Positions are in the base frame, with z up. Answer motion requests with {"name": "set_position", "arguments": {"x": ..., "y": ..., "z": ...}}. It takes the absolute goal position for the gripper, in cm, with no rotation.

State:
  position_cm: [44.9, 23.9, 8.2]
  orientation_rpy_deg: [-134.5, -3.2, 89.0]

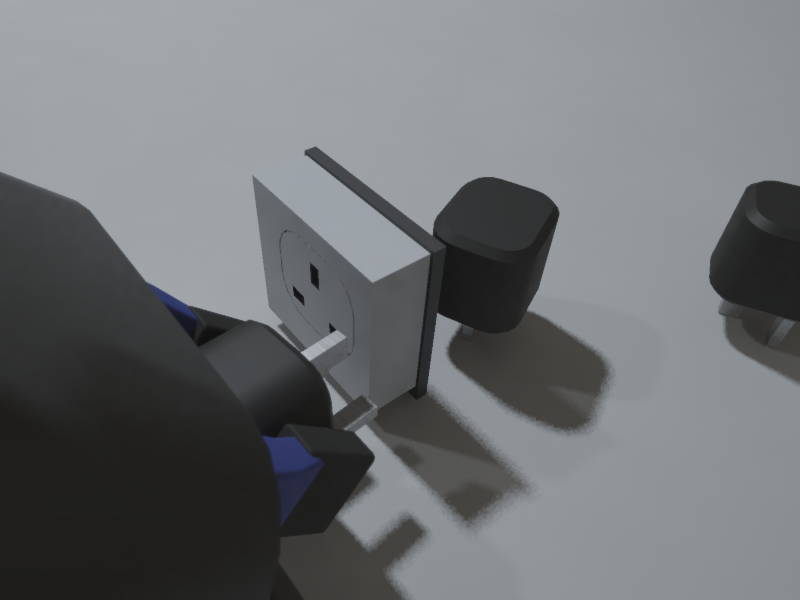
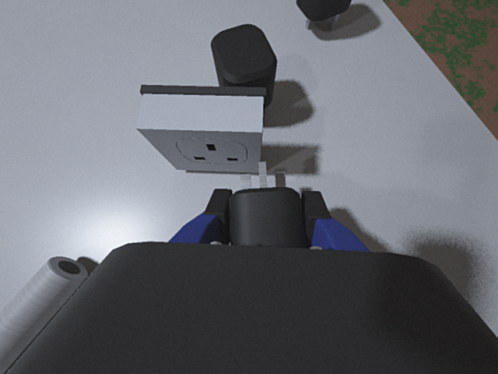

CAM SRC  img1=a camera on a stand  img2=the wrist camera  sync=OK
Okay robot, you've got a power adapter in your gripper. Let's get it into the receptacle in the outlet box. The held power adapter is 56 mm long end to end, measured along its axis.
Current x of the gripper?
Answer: 44.9
